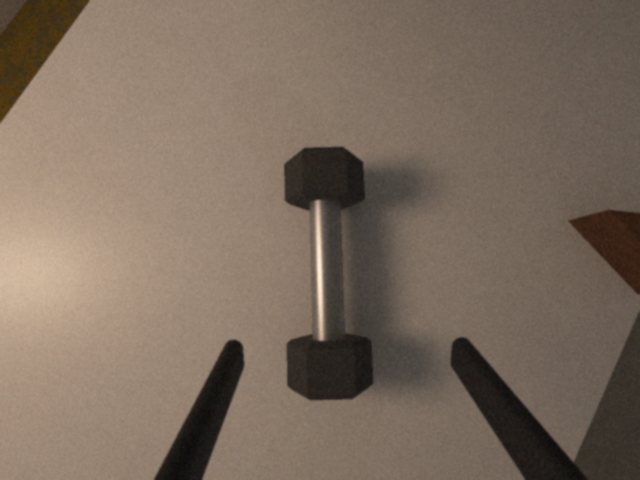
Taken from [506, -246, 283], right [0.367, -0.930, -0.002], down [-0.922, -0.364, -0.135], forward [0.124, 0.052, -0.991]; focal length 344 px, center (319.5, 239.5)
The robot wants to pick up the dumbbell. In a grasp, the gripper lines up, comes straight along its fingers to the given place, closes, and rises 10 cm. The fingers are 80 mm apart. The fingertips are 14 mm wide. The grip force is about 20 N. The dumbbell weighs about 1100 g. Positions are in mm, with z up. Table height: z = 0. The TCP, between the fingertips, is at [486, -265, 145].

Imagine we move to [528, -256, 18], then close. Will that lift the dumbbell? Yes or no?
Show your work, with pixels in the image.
Open fingertips: [291, 265] and [394, 264]
Their height above the table: 18 mm
Way in: clear.
The fingers overlap it by 25 mm from their tips.
Width at the pads: 23 mm
Once gripped, the pads press on it head-on.
Weight: about 1100 g
Center of mass: [326, 269]
The pads can hold that.
Answer: Yes

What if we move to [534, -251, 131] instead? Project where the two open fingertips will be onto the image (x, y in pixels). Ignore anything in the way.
[264, 233] and [442, 231]

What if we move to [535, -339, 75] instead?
[415, 299] and [549, 297]

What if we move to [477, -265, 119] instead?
[249, 362] and [422, 360]

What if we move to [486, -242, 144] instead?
[191, 332] and [393, 330]

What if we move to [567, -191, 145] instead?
[160, 107] and [346, 105]

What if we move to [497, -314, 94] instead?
[358, 351] and [508, 350]

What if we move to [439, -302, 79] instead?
[297, 438] and [441, 437]

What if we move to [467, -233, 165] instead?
[119, 384] and [362, 382]
